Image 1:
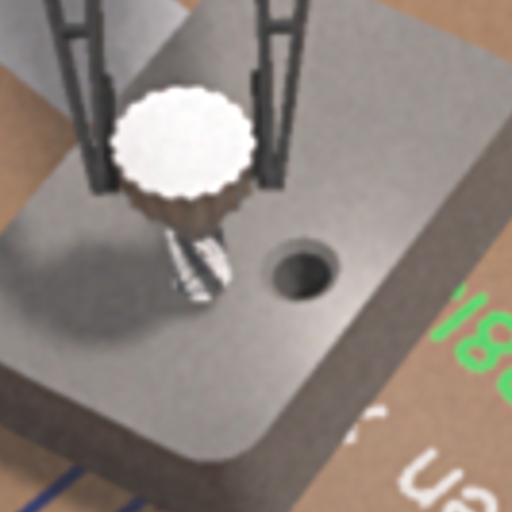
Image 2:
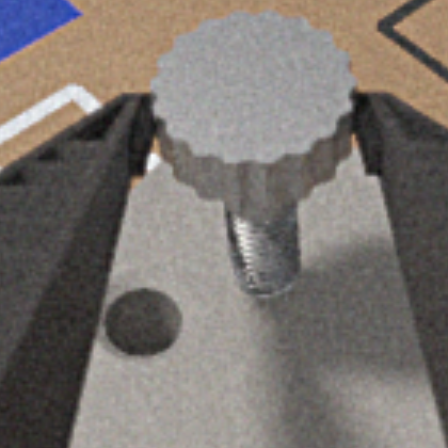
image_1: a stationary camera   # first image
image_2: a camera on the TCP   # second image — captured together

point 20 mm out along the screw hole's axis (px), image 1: (282, 204)
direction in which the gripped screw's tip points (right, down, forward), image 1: [-0.09, 0.47, 0.88]

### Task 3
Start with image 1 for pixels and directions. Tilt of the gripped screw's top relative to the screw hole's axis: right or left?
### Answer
right
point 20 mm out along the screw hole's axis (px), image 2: (141, 234)
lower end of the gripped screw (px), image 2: (265, 269)
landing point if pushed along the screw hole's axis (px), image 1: (207, 297)
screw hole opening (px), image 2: (143, 314)
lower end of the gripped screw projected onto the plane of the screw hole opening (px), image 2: (263, 289)
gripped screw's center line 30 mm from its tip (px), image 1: (188, 178)

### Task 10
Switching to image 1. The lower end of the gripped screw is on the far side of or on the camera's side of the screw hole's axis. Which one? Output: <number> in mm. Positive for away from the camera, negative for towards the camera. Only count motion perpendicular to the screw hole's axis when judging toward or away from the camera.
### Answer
-1
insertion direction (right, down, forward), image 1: [0.01, 0.47, 0.88]
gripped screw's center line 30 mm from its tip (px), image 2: (256, 136)
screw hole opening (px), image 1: (300, 270)
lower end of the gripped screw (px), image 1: (202, 281)
